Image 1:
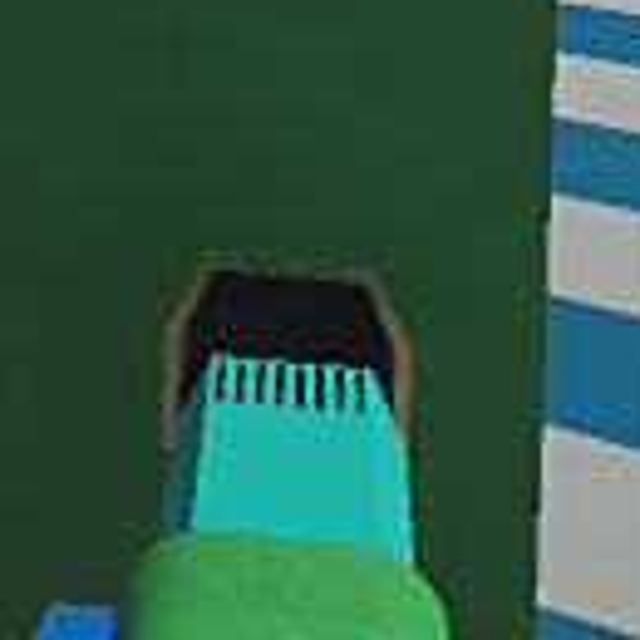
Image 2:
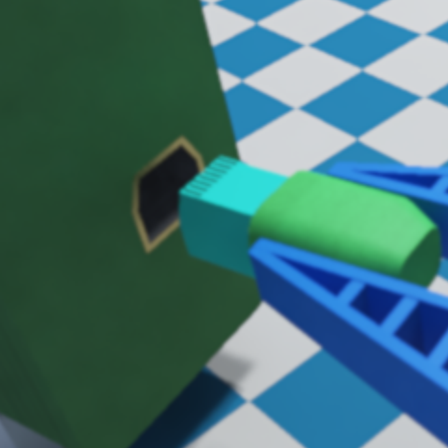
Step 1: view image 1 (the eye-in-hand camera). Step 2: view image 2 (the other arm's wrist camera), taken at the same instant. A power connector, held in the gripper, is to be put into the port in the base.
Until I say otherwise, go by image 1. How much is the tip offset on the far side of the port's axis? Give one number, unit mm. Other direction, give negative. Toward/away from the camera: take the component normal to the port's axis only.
0.0
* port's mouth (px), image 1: (286, 360)
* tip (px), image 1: (288, 447)
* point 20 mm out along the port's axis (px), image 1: (278, 620)
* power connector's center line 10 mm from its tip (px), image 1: (284, 585)
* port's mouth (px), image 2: (169, 190)
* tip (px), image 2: (207, 201)
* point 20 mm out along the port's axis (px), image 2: (268, 222)
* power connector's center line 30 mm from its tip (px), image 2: (368, 253)
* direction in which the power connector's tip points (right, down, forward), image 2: [-0.83, -0.30, 0.47]
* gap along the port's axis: 7.8 mm
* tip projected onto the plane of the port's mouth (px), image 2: (170, 189)
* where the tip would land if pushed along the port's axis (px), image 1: (290, 361)
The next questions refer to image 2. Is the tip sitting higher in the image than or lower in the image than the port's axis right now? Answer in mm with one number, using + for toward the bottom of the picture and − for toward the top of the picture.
-0.2
